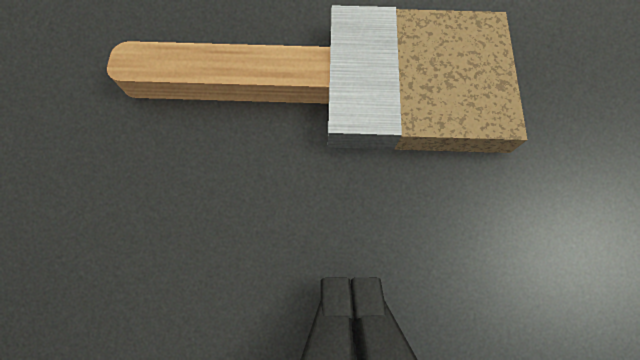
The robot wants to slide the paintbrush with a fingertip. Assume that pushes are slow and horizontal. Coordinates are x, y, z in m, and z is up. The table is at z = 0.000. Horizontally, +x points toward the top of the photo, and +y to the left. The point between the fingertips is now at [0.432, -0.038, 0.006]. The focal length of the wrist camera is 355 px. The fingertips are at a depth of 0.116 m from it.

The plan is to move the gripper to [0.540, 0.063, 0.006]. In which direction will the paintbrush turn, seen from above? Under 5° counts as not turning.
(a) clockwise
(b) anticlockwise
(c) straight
a

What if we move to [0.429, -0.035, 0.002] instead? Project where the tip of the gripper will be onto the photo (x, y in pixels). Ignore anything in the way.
[340, 300]

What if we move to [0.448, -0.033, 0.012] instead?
[335, 237]
